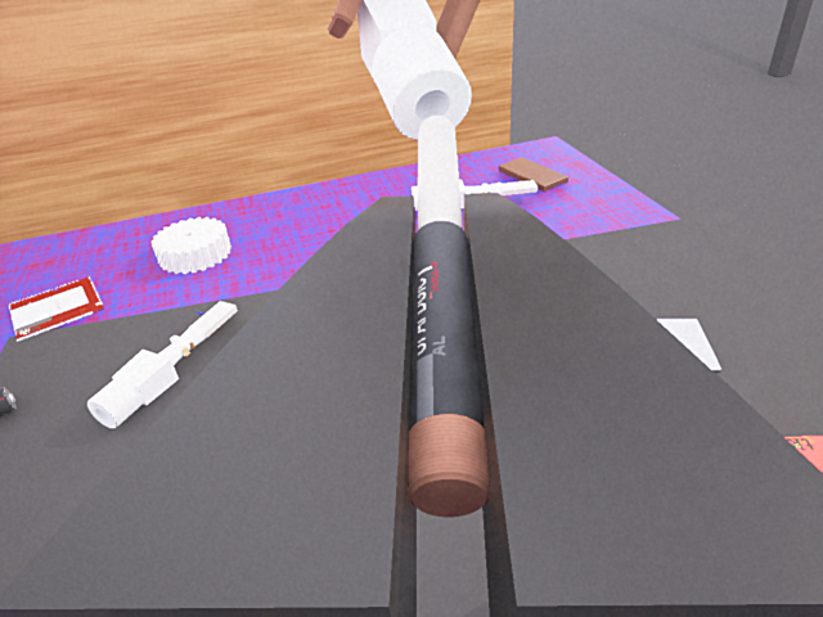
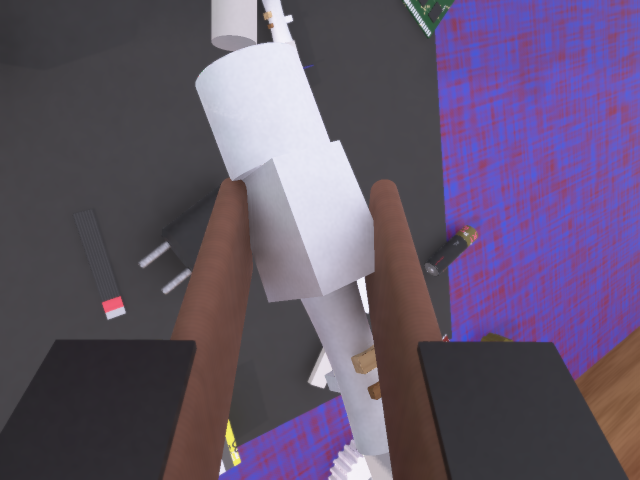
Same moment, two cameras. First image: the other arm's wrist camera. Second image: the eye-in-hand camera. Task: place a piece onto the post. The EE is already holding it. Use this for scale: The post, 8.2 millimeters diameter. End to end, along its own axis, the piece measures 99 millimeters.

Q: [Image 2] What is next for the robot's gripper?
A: Swing the piece's back end 21° left and 5° away from the camera, pivoting on its leading end. Move the piece 0.22 cm left and 0.32 cm away from the camera. Then guide it straight on.
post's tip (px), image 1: (436, 132)
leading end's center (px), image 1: (432, 106)
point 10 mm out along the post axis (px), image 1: (436, 113)
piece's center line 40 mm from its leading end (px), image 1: (385, 18)
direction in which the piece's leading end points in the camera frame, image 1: [0.29, 0.78, -0.55]
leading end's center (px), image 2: (246, 69)
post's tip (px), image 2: (234, 43)
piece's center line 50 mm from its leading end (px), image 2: (343, 330)
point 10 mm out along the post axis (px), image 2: (234, 98)
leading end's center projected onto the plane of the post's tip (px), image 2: (246, 38)
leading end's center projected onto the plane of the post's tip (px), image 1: (432, 117)
